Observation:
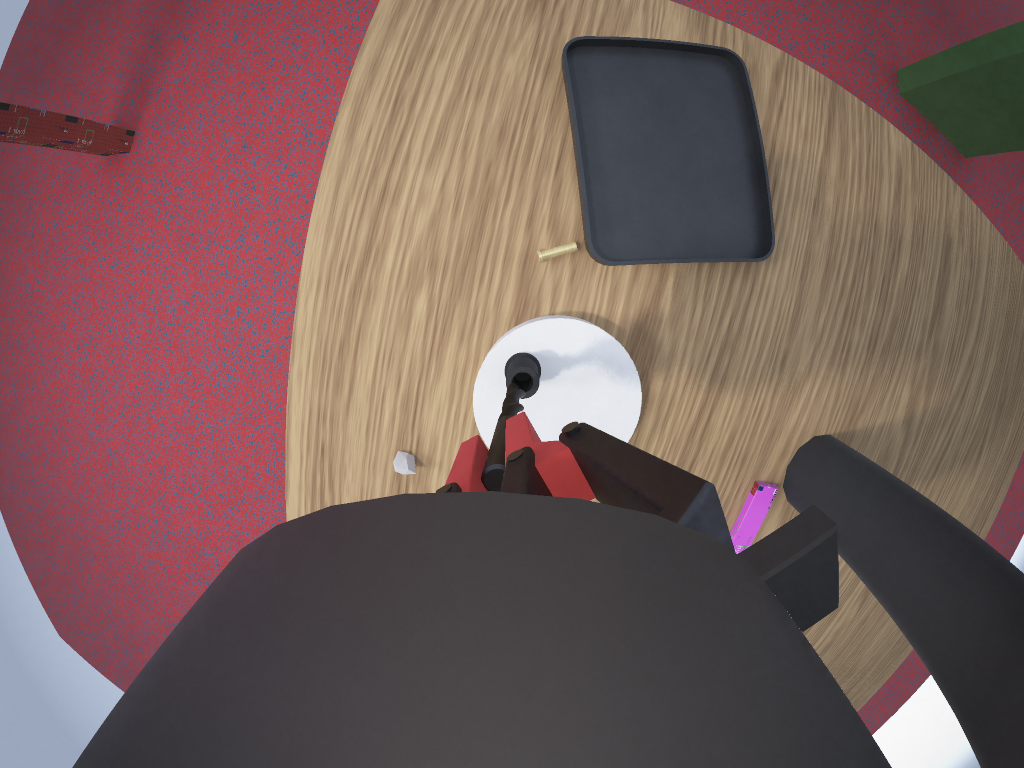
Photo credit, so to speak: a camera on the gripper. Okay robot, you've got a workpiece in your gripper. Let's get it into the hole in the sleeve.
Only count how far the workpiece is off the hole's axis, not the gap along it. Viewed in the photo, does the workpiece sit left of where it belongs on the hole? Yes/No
Yes
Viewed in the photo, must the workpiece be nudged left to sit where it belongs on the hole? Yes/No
No
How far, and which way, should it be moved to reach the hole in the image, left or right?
3.2 mm right
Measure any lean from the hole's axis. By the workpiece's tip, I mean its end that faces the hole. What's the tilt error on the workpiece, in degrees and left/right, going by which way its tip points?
2° right
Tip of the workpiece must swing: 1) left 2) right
1
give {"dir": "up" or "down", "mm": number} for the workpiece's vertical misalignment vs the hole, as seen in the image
{"dir": "down", "mm": 1.9}
